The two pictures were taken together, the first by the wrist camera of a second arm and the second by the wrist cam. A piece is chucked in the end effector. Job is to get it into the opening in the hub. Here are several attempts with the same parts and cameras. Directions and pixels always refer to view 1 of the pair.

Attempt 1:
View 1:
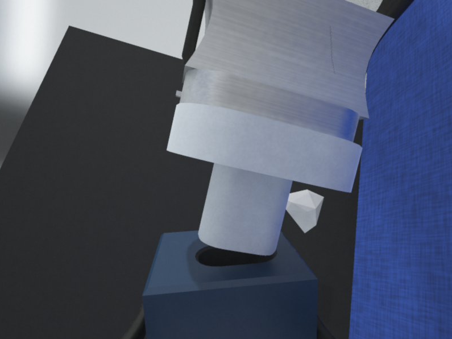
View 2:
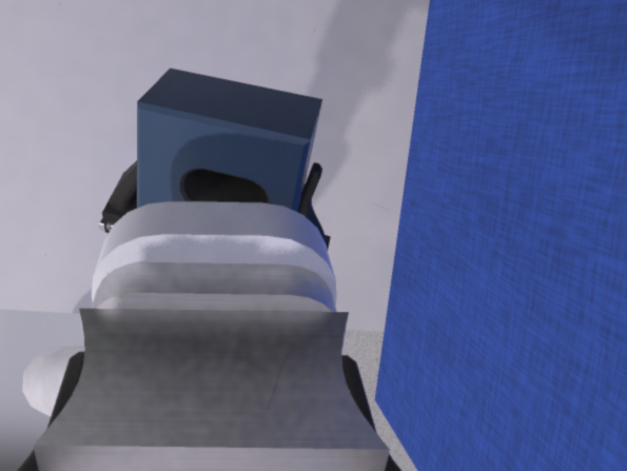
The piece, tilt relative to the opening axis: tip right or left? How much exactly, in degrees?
left, 15.1°

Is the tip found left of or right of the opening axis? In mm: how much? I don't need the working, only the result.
right, 0.2 mm

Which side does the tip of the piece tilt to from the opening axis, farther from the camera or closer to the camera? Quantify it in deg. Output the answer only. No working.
closer, 7.7°

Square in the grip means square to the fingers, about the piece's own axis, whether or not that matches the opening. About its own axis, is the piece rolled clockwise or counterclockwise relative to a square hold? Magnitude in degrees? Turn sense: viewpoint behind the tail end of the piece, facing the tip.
0.0°

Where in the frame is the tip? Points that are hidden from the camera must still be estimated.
(236, 244)

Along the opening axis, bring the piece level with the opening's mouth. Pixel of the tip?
(237, 260)

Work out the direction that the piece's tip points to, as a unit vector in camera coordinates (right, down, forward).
[-0.22, 0.97, 0.05]

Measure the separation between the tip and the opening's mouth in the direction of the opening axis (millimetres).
6.0 mm

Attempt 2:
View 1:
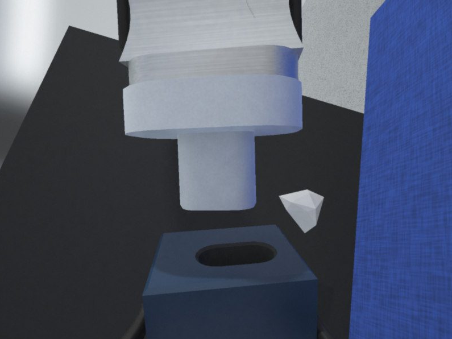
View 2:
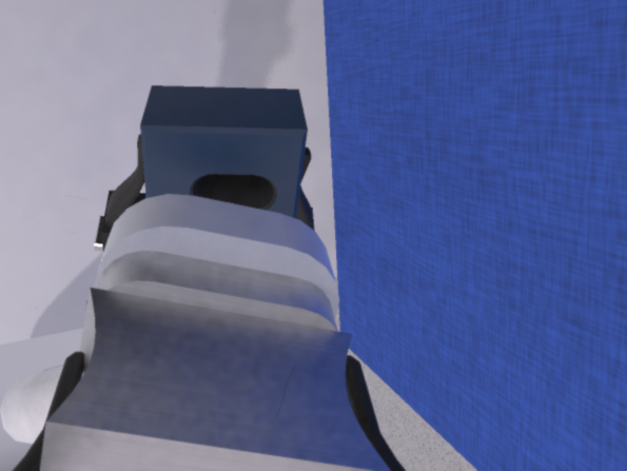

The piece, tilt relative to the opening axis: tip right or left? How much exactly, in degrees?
left, 0.6°

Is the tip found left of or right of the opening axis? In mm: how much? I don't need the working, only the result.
left, 5.8 mm

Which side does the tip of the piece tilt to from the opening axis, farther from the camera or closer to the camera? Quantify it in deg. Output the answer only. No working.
closer, 7.1°

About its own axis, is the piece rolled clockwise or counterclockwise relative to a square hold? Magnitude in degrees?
clockwise, 12.3°

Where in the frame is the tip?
(218, 206)

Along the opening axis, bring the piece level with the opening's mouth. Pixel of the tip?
(220, 250)

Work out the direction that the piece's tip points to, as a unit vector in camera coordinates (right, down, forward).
[0.03, 1.00, 0.06]

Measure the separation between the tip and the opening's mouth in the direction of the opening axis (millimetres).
16.9 mm
